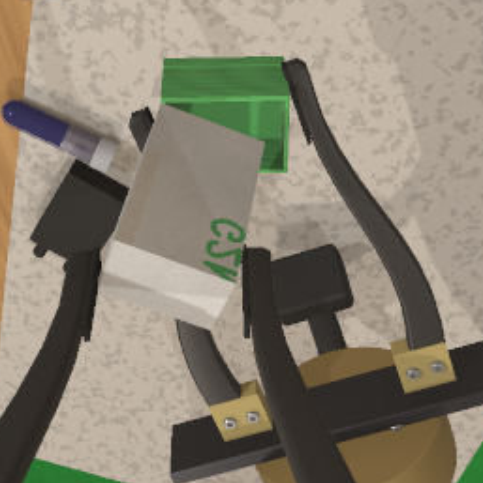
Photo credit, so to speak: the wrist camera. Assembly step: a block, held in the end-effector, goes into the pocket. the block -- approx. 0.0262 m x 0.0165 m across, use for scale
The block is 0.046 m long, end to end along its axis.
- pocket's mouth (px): x=225, y=137
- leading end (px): x=202, y=147
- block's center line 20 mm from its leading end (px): x=187, y=202
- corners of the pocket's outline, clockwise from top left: x=165, y=102, x=285, y=100, x=283, y=169, x=169, y=172
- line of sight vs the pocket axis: 31°
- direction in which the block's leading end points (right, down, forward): [0.15, -0.67, 0.72]
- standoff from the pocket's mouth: 18 mm
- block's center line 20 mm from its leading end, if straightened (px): x=202, y=193
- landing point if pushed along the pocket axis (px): x=202, y=111

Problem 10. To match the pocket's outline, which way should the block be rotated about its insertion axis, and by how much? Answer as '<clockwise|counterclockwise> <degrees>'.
counterclockwise 21

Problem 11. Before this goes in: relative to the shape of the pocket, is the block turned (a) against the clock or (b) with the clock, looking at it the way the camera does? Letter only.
b

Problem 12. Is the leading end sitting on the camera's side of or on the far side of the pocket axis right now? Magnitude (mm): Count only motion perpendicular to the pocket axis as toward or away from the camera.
8 mm to the camera's side

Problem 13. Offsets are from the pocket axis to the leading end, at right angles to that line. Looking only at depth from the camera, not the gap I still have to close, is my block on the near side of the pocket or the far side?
It's on the near side.

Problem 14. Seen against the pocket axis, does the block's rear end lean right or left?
left

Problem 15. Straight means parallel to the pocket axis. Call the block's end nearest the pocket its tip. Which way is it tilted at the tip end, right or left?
right

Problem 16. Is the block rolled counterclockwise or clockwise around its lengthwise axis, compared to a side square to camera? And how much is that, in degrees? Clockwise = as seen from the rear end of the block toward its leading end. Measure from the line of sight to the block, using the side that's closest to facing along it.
6° clockwise

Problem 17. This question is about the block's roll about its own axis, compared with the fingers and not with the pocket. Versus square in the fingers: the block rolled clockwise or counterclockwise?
clockwise

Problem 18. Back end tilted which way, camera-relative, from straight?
Away from the camera.
